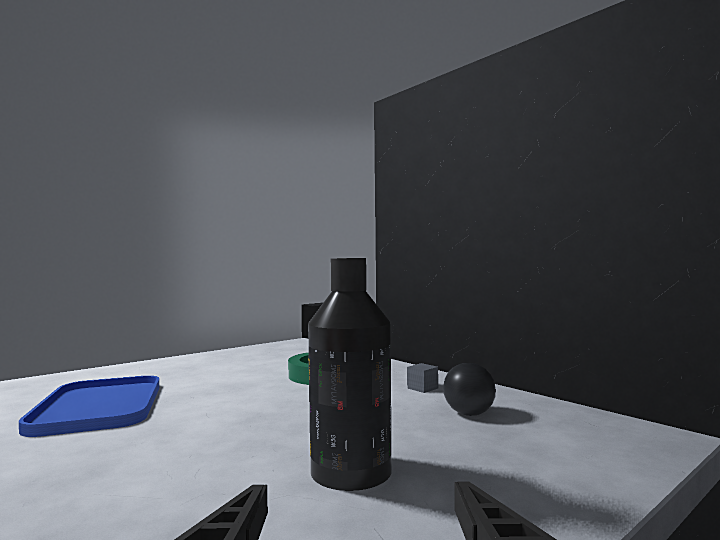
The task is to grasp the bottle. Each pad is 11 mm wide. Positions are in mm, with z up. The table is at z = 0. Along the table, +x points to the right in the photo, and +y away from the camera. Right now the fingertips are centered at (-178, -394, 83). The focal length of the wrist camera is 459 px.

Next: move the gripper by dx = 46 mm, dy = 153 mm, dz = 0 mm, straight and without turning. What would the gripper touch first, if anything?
Nothing

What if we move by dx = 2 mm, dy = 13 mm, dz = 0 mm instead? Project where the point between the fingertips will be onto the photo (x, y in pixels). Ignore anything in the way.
(366, 479)

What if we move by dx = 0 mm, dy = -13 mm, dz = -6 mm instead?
(361, 534)

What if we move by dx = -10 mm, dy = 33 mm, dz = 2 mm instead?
(338, 453)

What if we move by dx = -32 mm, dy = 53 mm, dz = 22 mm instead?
(293, 395)

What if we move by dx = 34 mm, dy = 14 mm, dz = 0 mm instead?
(448, 477)

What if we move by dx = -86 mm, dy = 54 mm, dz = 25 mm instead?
(181, 389)
